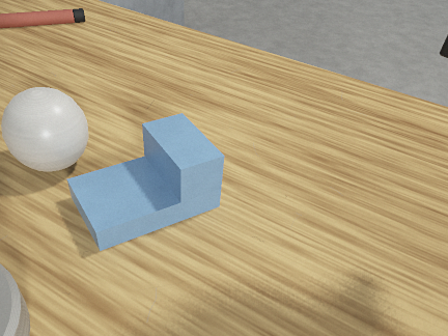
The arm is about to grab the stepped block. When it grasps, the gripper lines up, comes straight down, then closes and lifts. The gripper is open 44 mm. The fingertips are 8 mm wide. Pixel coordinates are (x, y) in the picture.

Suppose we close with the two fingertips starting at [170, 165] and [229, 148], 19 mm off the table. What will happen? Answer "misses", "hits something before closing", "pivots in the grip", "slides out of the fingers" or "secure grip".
hits something before closing
